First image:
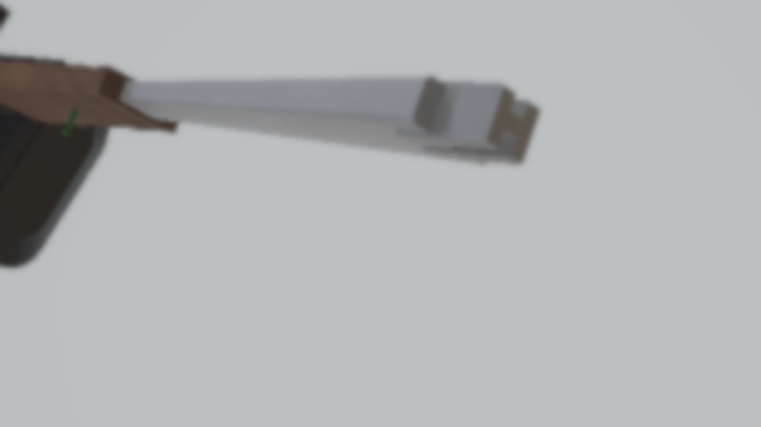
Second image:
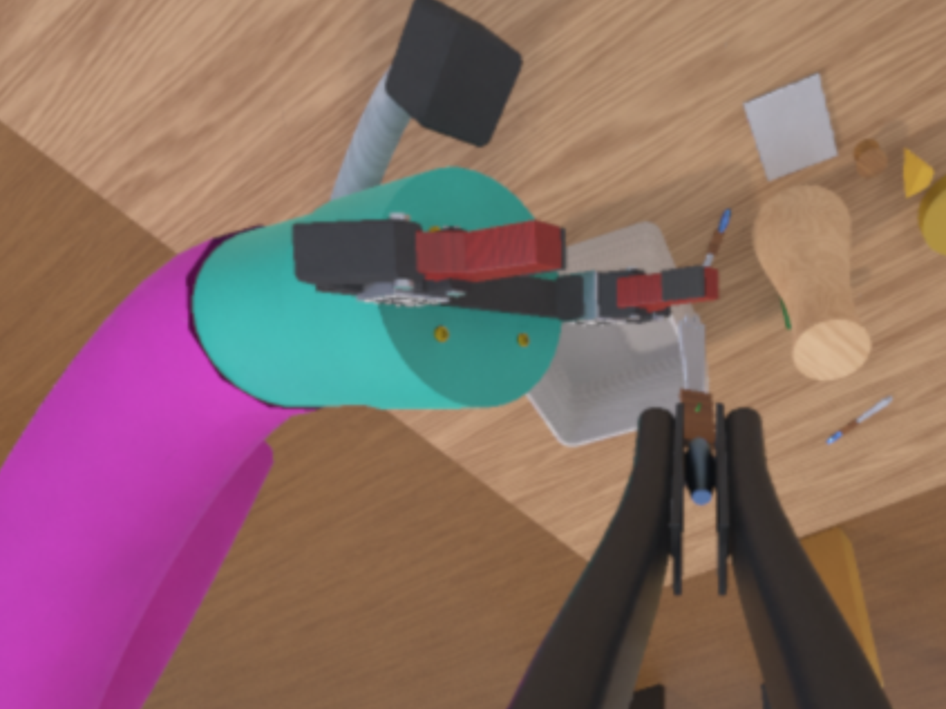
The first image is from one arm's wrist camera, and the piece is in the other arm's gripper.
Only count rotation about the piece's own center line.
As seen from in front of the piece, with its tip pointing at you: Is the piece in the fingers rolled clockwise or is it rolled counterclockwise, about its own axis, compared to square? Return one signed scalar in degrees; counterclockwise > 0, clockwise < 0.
13
